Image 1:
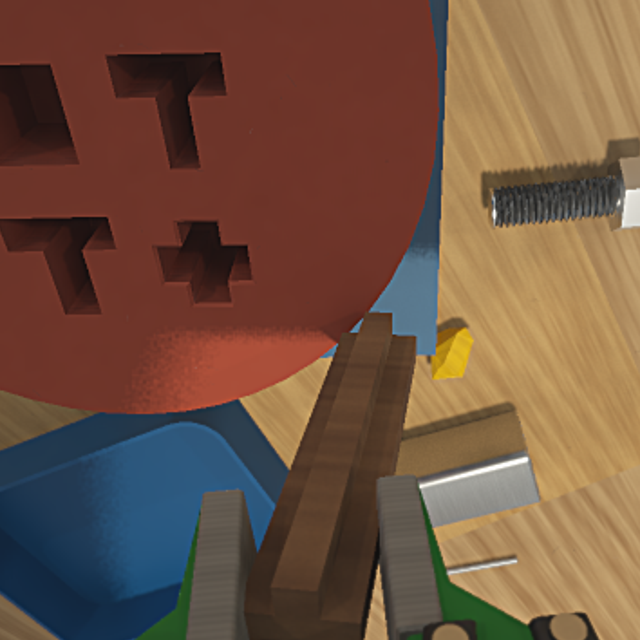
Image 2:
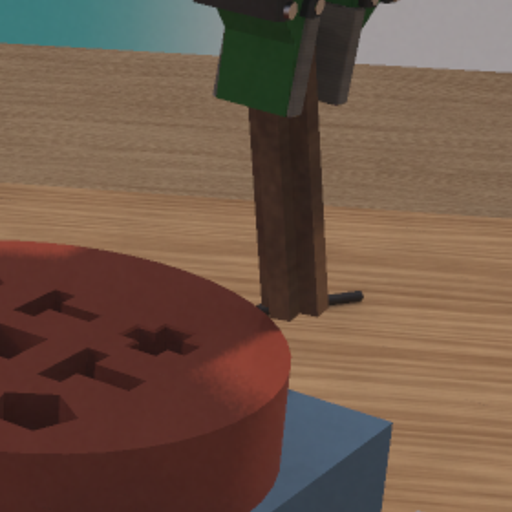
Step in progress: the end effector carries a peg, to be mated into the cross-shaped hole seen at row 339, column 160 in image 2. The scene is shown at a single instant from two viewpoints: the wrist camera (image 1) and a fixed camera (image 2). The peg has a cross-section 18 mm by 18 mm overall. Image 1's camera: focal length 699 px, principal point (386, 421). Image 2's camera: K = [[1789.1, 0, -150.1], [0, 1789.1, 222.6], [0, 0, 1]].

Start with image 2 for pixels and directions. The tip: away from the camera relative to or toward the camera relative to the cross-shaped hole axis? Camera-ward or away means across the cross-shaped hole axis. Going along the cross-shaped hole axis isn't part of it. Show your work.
Image 2: tip at (294, 307), cross-shaped hole at (160, 339)
Image 1: tip at (379, 345), cross-shaped hole at (204, 265)
Let g be the gap along the axis, d the offset away from image 2's camera, and s the offset to the right in image 2
s ≈ 36.5 mm
In image 2 it looks 12.8 mm out along the axis: 0.92 g + 0.39 d - 0.02 s = 12.8
In image 1 it looks 1.5 mm out along the axis: 0.5 g - 0.72 d + 0.49 s = 1.5
Solving: g = 3.9 mm, d = 25.5 mm
Final answer: Away
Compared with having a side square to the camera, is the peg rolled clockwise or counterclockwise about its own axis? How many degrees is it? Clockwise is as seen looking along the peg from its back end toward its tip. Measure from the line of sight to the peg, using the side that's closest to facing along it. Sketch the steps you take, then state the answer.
Across its tip, its midline runs from (267, 301) to (323, 312)
Square to the camera, that would run from (263, 308) to (326, 305)
So it's rolled about 29° clockwise
Final answer: Clockwise, 29 deg
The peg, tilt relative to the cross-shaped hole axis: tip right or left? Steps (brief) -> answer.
Tip at (294, 307)
50 mm back along its center line: (285, 146)
If it were straight, that would be at (312, 142)
The difference has a component of 27.1 px left
At about 3.68 px/mm, that's 27.1 / 3.68 = 7.4 mm
Its back end leans asin(7.4 / 50) = 9° that way, so its tip points right
Final answer: Right
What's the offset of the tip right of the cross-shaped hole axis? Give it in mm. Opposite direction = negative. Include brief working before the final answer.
Tip at (294, 307), cross-shaped hole at (160, 339)
Gap along the axis ≈ 3.8 mm
Pushed straight in, it lands at (293, 319)
Its miss has a component of 130.3 px right
Scale that way ≈ 3.57 px/mm
Offset = 130.3 / 3.57 = 36.5 mm
Final answer: +36.5
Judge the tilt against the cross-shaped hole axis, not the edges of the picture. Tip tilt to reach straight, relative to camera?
5° toward the camera.
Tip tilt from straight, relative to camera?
5° away from the camera.
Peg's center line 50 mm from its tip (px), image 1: (343, 474)
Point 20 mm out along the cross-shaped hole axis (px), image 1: (187, 310)
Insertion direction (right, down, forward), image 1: [-0.02, -0.64, 0.77]
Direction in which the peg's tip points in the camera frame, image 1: [0.13, -0.56, 0.82]
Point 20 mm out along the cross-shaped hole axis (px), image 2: (166, 273)
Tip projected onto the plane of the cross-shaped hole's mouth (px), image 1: (379, 337)
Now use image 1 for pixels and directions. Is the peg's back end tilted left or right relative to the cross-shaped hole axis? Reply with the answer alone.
Left
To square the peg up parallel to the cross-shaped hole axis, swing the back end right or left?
Right
